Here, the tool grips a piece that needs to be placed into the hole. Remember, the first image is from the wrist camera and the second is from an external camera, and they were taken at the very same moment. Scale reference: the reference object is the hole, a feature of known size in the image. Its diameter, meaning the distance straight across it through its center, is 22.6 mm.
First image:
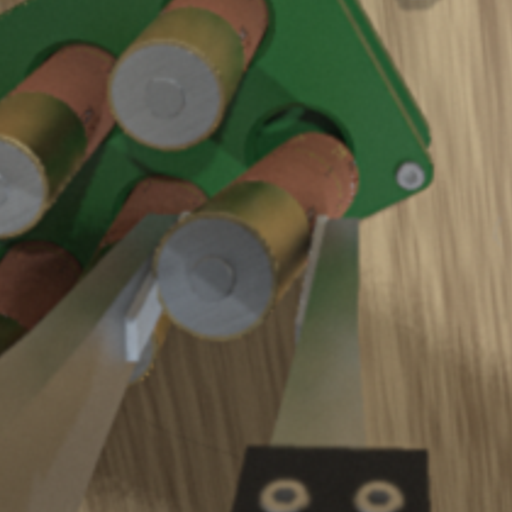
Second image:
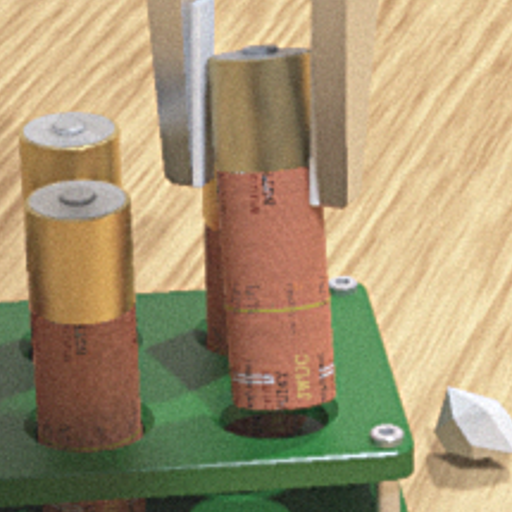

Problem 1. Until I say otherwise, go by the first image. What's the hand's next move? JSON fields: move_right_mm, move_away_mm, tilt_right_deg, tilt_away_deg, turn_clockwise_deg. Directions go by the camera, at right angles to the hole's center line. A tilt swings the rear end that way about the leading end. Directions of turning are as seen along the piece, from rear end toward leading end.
{"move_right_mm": -4.6, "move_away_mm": -2.6, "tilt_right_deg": 11, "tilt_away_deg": 10, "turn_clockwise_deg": 0}
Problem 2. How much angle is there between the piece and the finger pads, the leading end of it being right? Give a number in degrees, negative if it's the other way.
8
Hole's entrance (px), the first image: [299, 154]
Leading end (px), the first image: [314, 177]
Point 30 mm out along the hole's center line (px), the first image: [284, 214]
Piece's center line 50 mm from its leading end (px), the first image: [251, 240]
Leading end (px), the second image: [284, 399]
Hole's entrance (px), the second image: [273, 409]
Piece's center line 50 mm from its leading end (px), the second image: [267, 153]
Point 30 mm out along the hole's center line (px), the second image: [270, 275]
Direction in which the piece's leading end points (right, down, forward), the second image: [0.07, 0.97, 0.21]
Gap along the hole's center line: 4.6 mm
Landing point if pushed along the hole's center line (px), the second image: [284, 420]
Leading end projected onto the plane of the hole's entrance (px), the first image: [316, 168]
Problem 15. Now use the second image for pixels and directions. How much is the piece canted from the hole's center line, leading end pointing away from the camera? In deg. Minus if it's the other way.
-15
